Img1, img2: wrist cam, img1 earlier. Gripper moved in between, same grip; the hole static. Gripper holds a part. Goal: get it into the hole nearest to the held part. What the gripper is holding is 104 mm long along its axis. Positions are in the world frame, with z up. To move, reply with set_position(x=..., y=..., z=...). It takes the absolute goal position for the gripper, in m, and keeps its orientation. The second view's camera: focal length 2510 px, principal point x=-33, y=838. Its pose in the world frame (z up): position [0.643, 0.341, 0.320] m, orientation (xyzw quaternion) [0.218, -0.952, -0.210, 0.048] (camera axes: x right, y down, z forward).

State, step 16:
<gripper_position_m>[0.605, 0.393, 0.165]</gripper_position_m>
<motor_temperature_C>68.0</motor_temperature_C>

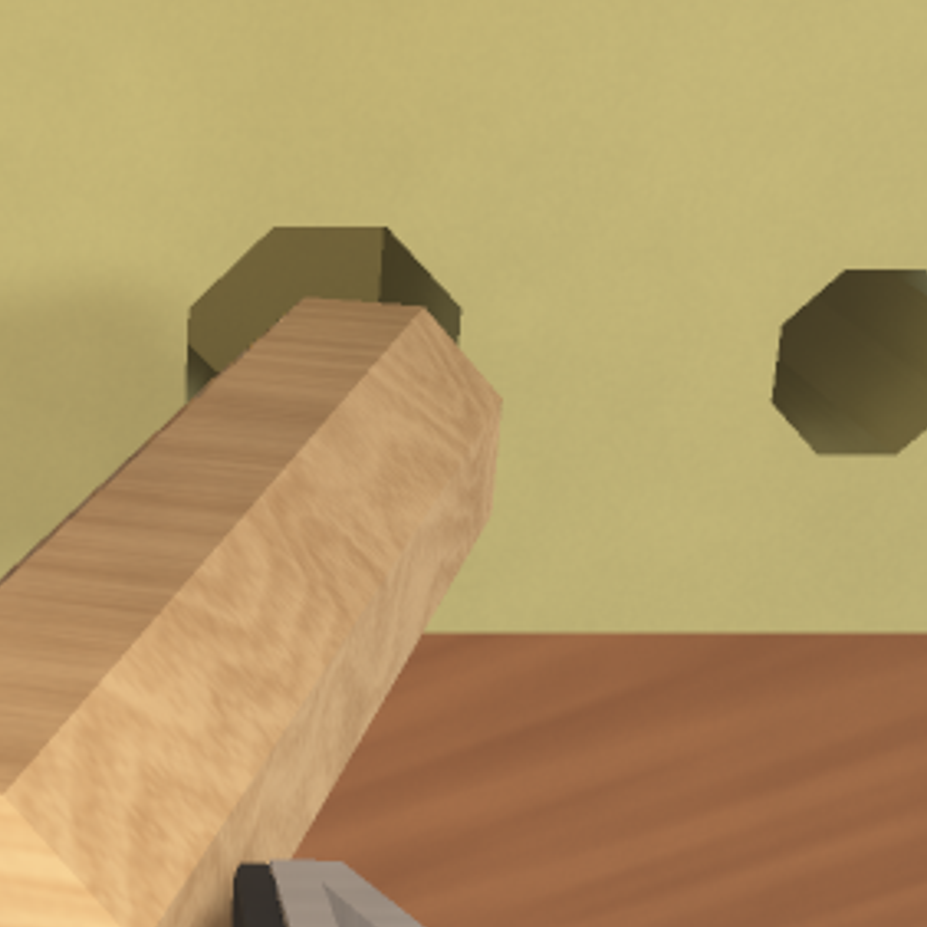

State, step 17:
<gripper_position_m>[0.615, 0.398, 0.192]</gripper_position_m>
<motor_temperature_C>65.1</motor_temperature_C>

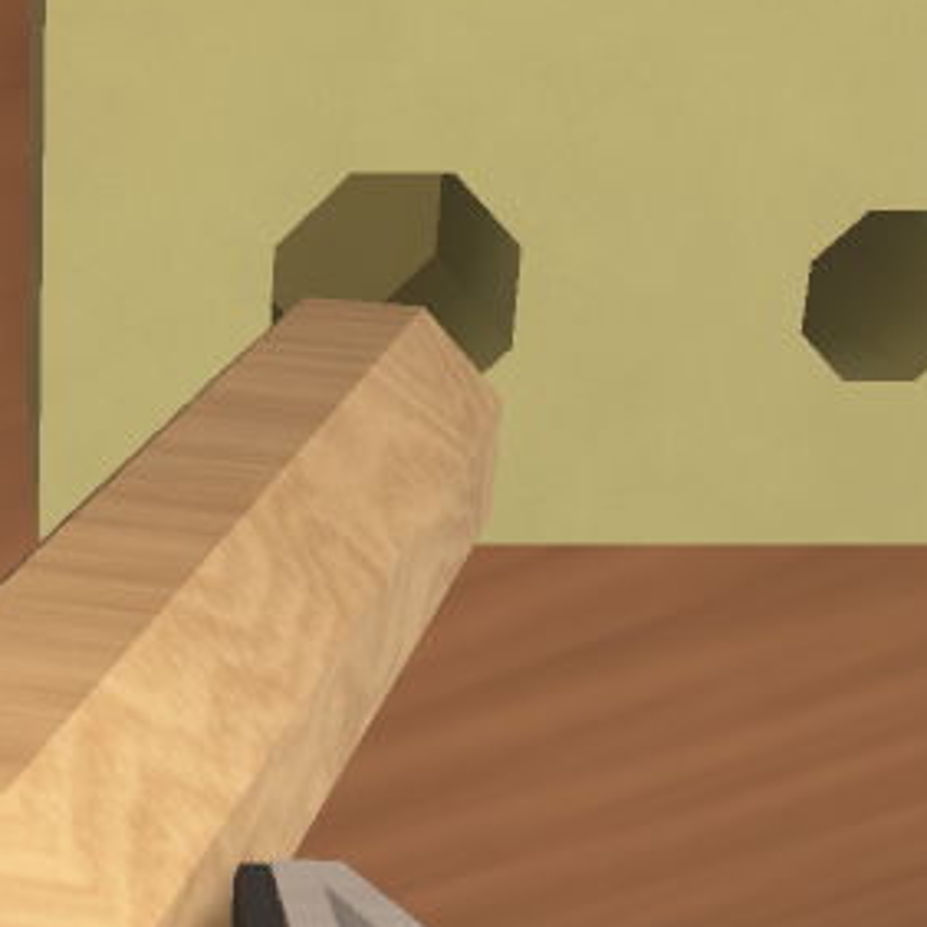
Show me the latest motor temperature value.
65.1 C
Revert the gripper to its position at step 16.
set_position(x=0.605, y=0.393, z=0.165)
